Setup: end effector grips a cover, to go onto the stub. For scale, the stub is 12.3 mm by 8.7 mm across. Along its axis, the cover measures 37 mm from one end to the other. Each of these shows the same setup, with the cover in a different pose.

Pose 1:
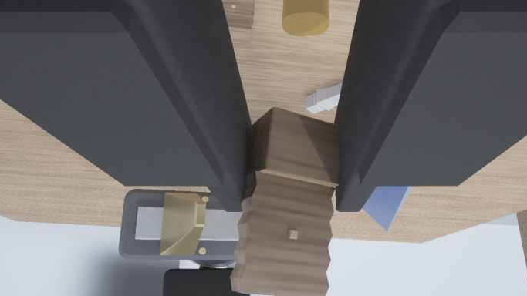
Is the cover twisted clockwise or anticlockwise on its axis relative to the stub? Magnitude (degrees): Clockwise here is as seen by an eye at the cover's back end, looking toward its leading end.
33° clockwise
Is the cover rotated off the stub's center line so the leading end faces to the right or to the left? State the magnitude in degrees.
4° right
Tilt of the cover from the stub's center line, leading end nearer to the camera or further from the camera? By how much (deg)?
4° nearer
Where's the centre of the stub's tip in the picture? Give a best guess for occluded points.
(305,24)
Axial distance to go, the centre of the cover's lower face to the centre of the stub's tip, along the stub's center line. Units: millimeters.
28.9 mm

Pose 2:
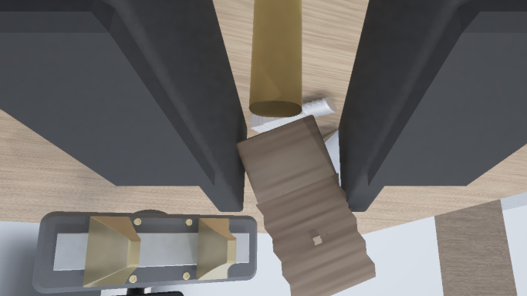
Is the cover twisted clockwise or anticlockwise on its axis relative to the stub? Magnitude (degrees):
4° anticlockwise
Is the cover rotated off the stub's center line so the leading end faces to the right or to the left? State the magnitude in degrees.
22° left
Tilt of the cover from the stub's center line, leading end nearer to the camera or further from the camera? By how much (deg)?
14° nearer
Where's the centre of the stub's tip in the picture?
(275,109)
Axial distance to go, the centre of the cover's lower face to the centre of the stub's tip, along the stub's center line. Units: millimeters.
5.9 mm

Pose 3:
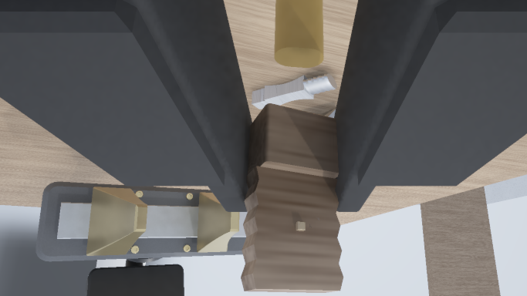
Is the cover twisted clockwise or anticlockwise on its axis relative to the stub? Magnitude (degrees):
19° clockwise
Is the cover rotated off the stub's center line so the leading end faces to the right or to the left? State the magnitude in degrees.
1° left
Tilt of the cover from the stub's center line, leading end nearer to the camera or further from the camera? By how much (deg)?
6° further
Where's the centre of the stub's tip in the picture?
(299,57)
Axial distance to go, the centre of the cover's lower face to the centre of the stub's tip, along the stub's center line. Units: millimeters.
17.4 mm

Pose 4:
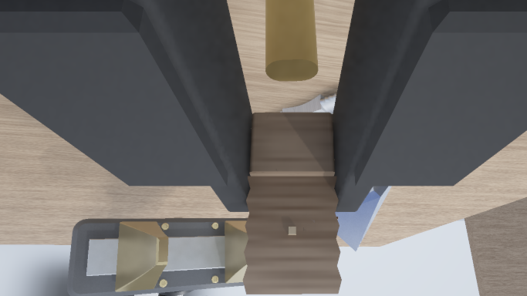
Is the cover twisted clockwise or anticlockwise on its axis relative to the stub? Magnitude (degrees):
0°
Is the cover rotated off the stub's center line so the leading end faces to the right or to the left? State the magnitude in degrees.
2° right
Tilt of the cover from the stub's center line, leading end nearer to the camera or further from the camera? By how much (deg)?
2° nearer
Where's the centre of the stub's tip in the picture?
(291,70)
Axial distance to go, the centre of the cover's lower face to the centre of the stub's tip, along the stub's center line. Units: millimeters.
11.7 mm

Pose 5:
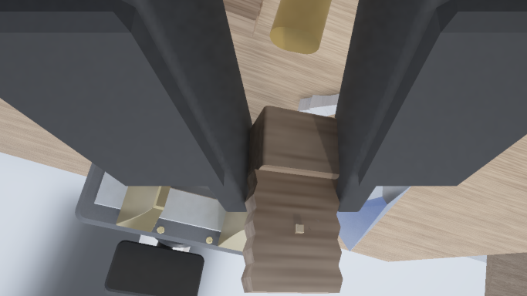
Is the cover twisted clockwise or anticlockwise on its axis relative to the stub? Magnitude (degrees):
21° clockwise
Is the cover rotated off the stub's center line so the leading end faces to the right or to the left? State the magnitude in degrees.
13° left
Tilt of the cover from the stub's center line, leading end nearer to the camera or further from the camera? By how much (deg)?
3° further
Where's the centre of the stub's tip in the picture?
(294,41)
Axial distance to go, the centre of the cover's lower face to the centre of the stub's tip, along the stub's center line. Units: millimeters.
19.1 mm

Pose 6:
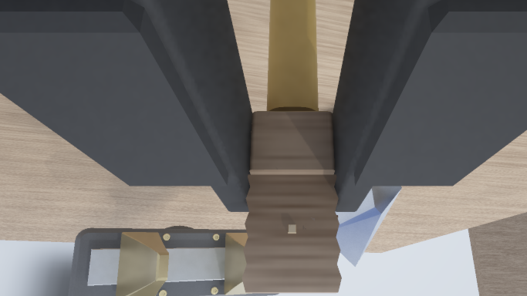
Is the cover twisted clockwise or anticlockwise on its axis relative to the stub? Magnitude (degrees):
0°
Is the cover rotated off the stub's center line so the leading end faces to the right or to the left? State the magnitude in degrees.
0°
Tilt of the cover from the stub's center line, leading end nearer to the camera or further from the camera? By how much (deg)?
0°
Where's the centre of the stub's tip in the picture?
(292,115)
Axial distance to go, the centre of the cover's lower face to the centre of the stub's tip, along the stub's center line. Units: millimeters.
2.3 mm

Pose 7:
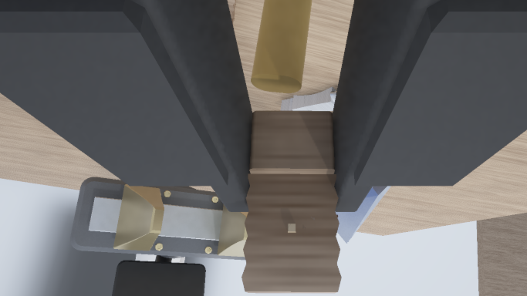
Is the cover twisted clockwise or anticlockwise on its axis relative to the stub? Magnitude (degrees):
0°
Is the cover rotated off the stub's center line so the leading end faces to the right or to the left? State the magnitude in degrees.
6° left
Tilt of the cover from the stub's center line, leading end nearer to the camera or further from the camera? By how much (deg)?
5° further
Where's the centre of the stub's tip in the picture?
(276,83)
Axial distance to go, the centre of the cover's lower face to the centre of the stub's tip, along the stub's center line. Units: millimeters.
9.8 mm

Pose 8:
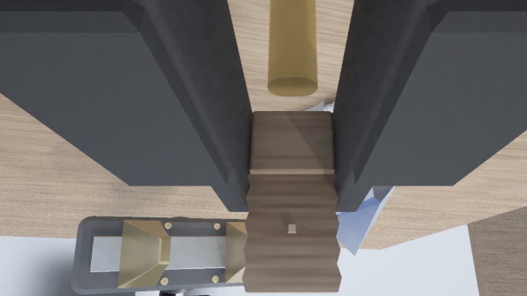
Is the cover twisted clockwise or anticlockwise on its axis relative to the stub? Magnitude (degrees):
0°
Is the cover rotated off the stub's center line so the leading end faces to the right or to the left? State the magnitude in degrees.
0°
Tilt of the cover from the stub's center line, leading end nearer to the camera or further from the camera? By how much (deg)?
0°
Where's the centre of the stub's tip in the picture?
(292,87)
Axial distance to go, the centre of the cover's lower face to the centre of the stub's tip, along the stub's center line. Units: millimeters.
10.1 mm
